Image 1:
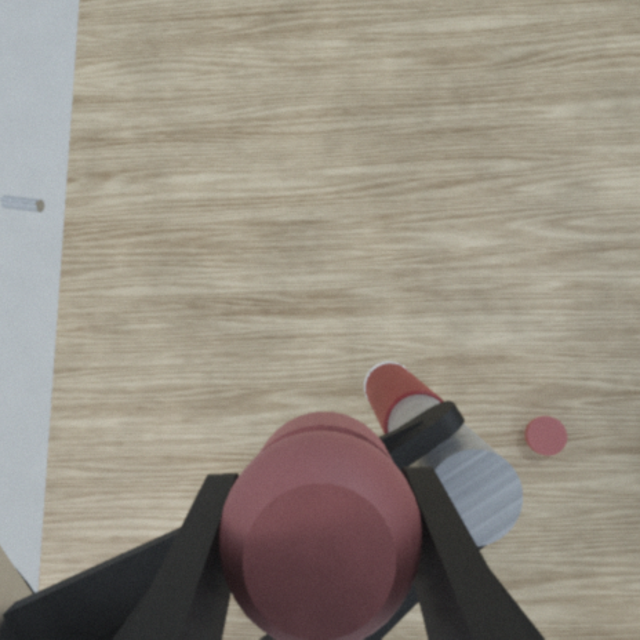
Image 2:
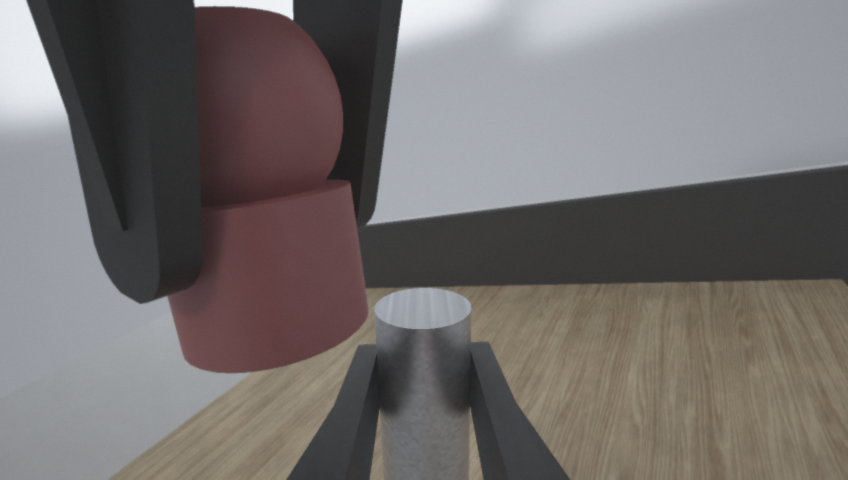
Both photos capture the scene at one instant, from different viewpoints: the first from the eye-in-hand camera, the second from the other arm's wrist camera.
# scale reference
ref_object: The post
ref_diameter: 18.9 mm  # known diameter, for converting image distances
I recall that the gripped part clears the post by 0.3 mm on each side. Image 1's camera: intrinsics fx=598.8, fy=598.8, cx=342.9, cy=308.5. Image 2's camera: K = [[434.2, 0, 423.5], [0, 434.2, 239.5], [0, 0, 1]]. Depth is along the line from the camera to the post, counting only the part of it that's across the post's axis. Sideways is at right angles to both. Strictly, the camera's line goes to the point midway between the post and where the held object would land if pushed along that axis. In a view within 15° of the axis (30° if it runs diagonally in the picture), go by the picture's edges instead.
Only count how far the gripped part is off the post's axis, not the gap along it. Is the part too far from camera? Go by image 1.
No
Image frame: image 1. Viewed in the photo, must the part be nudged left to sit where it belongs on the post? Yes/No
No
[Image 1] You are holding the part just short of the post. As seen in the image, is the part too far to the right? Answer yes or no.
No
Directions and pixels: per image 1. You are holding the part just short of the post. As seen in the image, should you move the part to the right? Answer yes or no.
Yes
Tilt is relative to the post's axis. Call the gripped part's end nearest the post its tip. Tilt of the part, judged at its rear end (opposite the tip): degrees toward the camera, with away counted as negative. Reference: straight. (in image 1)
5°
